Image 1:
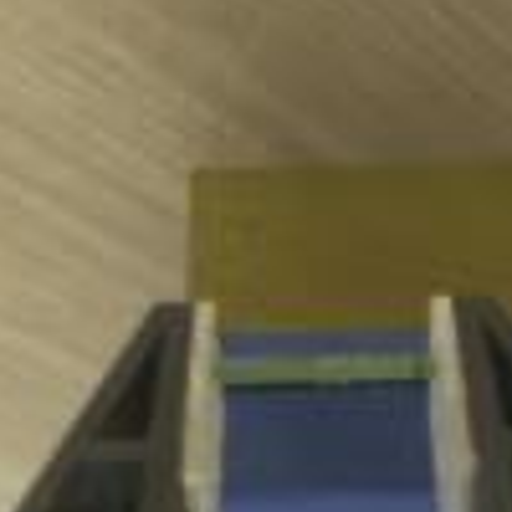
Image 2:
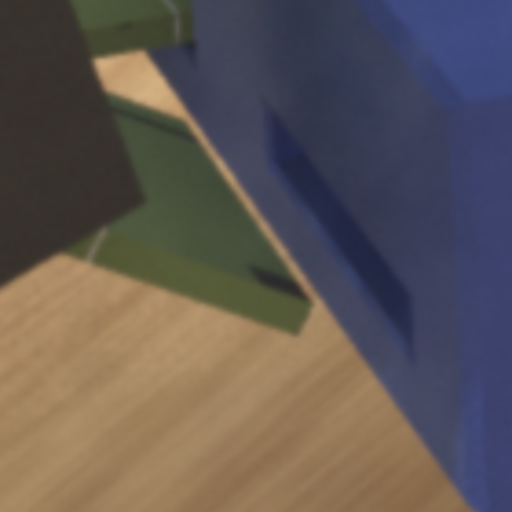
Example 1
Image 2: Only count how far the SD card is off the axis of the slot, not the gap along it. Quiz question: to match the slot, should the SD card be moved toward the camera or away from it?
Away from it
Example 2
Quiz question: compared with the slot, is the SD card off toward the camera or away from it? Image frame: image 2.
Toward it
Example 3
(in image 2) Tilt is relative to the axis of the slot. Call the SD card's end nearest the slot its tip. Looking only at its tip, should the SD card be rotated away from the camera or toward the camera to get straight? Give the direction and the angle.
Toward the camera, 17°
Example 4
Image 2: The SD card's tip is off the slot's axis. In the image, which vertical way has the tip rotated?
Down
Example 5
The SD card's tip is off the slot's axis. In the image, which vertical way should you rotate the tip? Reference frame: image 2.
Up
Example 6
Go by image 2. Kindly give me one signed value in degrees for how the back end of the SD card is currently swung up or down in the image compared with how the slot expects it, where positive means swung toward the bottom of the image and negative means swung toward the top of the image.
-28°
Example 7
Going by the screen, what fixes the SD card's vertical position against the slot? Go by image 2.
Bring it lower
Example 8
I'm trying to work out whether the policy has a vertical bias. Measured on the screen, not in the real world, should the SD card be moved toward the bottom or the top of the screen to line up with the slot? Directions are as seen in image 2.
Bottom
